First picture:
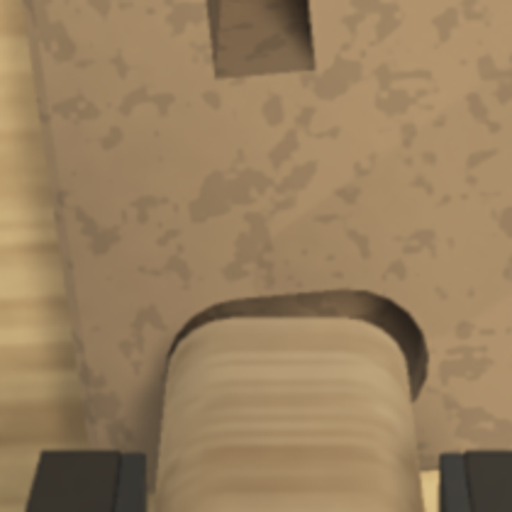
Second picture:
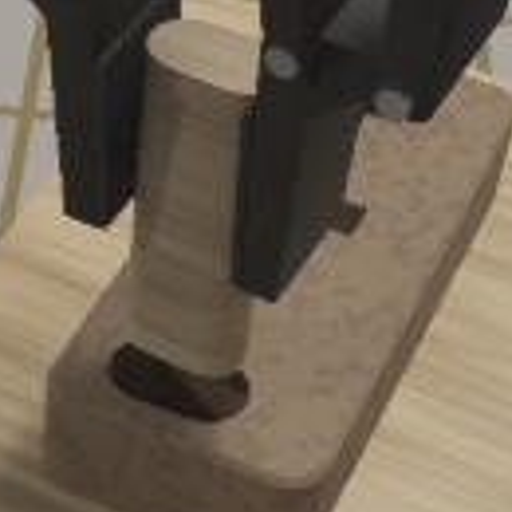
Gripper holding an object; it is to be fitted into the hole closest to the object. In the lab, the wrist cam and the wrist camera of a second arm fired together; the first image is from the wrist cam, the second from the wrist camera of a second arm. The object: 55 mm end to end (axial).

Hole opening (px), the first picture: (297, 366)
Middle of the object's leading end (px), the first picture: (287, 379)
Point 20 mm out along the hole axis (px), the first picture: (300, 500)
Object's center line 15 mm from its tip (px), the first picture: (289, 482)
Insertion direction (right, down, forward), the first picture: [-0.01, -0.31, 0.95]
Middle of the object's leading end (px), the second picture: (185, 339)
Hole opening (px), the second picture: (179, 379)
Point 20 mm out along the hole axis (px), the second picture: (189, 288)
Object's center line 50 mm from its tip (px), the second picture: (215, 86)
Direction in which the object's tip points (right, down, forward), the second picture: [-0.03, 0.67, 0.74]
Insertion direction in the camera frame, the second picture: [-0.03, 0.67, 0.74]
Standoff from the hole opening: 6.4 mm
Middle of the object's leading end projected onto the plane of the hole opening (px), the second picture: (182, 366)
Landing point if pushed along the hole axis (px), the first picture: (286, 340)

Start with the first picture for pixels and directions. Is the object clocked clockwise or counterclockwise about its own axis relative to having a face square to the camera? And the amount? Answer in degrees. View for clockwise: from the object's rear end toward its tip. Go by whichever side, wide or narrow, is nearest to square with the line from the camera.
Clockwise, 1°

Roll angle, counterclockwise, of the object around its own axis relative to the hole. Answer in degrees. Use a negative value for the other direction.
-6

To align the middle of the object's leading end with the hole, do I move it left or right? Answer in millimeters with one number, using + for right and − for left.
0.9

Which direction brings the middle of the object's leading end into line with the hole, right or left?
Right

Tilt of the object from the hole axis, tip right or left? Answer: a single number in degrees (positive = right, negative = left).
0

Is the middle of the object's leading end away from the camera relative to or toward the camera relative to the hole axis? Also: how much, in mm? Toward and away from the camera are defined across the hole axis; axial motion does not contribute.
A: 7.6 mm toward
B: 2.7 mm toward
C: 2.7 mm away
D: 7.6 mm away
B

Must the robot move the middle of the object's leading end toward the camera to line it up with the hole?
No
